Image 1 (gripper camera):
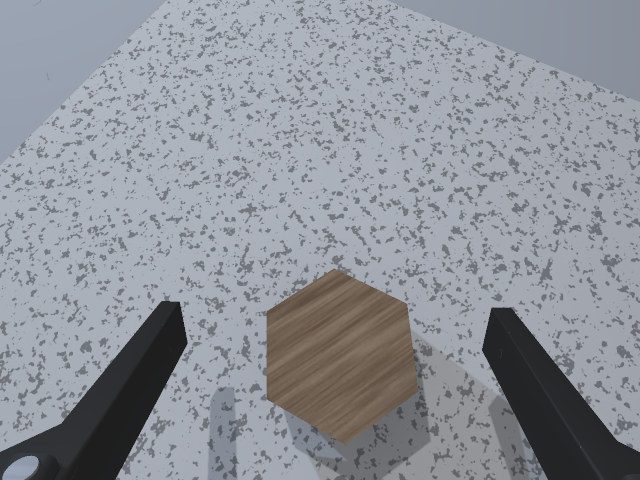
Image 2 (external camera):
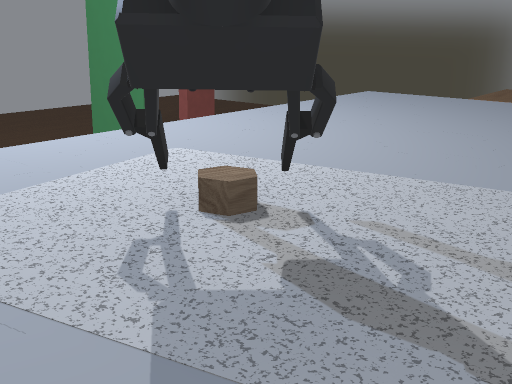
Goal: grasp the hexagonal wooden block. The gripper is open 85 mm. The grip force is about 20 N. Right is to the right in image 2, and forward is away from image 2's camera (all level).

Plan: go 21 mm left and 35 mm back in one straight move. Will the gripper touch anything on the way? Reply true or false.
false
